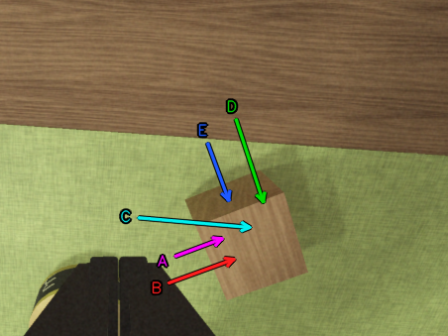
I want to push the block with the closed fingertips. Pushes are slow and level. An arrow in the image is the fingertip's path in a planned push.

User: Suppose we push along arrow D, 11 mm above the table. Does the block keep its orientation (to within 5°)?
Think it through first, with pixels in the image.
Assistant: The push goes from (236, 119) to (263, 201).
In the image, it goes mostly down.
The center of mass is at (243, 234). Projected to the push's height, it's at (238, 227).
The push's line passes right of the center of mass.
Pushing down, right of the center of mass, turns it clockwise.
Answer: No.
